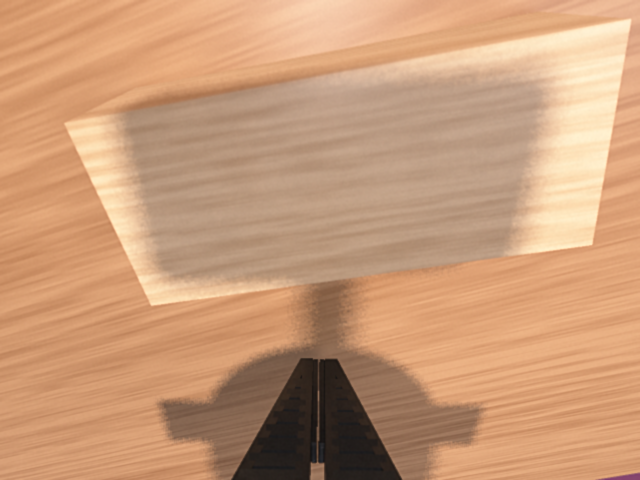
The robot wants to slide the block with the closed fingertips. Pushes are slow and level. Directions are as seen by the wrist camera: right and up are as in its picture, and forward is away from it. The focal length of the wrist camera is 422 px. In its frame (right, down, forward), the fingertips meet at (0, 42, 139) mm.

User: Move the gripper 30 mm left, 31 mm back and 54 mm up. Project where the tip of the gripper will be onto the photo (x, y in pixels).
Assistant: (202, 193)

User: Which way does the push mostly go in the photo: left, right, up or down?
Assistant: up

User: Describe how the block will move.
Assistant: It slides, and turns clockwise by about 25° (seen from above).

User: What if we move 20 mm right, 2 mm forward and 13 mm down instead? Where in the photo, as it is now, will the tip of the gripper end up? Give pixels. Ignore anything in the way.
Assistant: (378, 404)

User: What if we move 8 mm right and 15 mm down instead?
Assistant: (342, 413)

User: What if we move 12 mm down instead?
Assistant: (318, 405)
